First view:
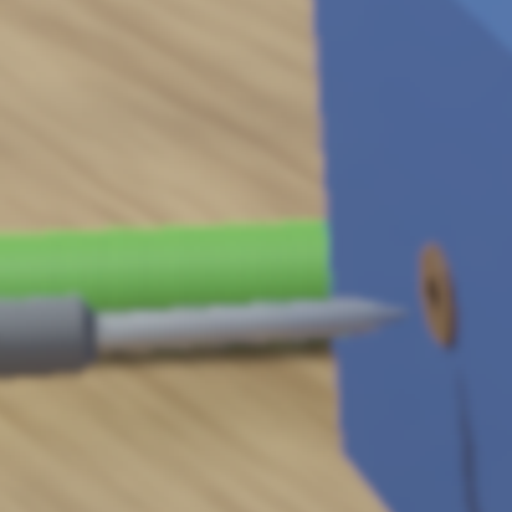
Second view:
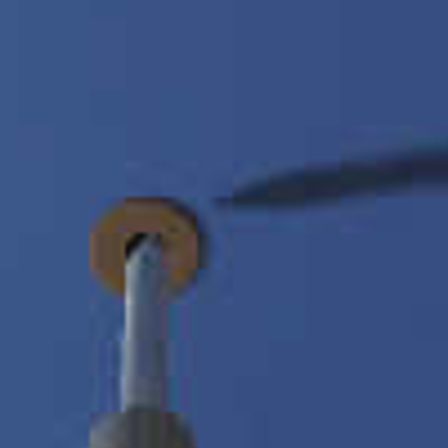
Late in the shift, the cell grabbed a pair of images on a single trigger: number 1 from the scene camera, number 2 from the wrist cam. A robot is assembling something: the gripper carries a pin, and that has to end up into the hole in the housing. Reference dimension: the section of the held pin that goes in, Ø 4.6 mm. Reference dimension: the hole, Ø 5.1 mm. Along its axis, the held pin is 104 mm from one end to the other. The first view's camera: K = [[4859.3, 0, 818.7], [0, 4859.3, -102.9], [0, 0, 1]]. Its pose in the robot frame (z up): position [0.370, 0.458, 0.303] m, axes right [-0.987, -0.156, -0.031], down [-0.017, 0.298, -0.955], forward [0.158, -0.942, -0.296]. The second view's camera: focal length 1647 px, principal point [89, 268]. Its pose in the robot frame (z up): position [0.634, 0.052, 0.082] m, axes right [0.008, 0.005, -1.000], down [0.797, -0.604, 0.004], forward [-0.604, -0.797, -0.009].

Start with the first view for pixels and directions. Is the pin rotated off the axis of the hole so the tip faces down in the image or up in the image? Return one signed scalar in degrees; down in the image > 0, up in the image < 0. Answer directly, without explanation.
6
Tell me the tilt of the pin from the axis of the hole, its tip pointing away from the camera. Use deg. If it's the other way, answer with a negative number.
-6
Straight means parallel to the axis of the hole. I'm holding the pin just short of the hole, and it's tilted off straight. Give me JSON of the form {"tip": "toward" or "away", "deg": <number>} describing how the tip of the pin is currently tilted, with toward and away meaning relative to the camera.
{"tip": "toward", "deg": 6}
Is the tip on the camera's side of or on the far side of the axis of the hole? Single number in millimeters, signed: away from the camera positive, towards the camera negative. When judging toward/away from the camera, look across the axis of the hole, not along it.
-3.5
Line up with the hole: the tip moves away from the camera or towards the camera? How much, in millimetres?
3.5 mm away
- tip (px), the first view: [409, 314]
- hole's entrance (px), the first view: [433, 296]
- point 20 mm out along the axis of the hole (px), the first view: [281, 322]
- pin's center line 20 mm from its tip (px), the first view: [251, 324]
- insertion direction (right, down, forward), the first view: [0.93, -0.14, 0.35]
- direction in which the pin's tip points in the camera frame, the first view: [0.97, -0.04, 0.24]
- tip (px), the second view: [150, 235]
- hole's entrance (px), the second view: [146, 252]
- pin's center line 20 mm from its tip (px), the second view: [146, 328]
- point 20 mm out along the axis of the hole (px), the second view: [153, 321]
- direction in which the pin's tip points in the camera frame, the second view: [0.05, -0.50, 0.87]
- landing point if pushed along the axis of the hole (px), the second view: [148, 221]
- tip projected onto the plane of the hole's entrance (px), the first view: [443, 308]
